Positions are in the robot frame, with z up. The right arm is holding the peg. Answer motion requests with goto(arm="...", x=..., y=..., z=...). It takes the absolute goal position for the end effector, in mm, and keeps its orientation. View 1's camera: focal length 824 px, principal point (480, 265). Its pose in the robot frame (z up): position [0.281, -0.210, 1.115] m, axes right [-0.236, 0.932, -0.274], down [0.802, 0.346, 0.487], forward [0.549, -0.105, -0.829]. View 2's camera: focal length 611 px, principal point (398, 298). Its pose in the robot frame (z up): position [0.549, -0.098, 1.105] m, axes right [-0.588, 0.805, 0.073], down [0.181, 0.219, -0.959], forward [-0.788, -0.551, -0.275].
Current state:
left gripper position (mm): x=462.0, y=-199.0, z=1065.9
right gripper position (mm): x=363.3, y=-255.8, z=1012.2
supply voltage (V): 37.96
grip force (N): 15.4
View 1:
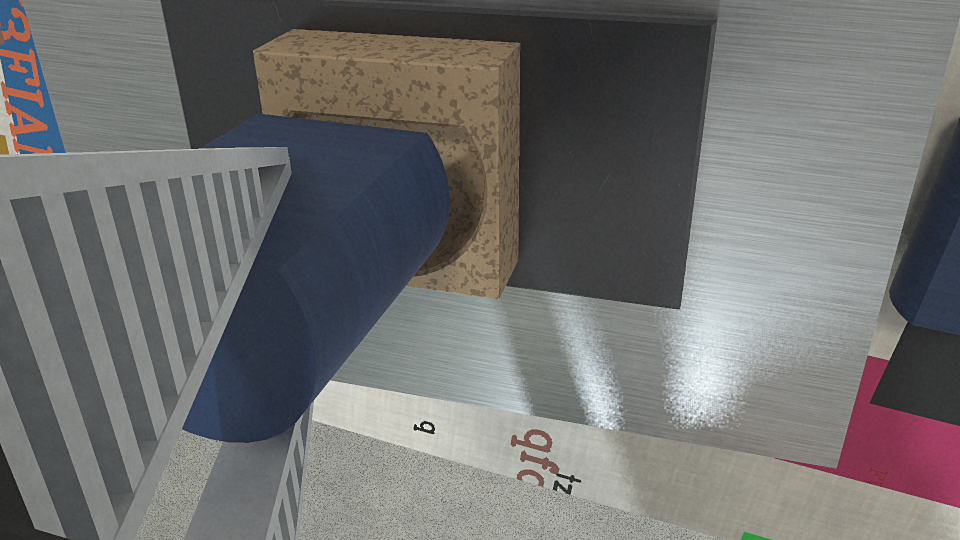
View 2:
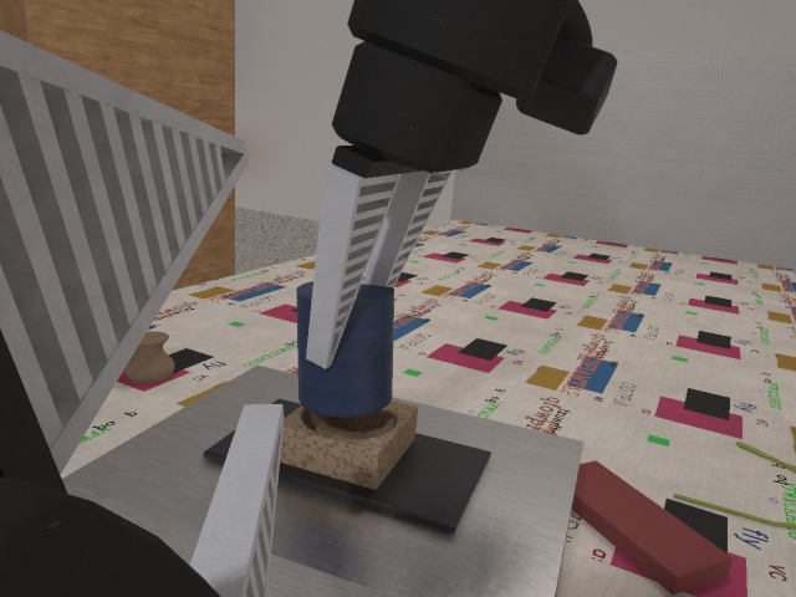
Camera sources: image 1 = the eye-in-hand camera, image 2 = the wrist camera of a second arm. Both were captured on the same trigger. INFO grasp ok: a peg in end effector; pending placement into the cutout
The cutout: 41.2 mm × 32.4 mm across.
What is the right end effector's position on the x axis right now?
363.3 mm
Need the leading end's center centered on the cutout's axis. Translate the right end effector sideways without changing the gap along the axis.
goto(arm="right", x=364.6, y=-251.7, z=1012.2)
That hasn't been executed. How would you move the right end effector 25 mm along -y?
goto(arm="right", x=363.3, y=-280.8, z=1012.2)
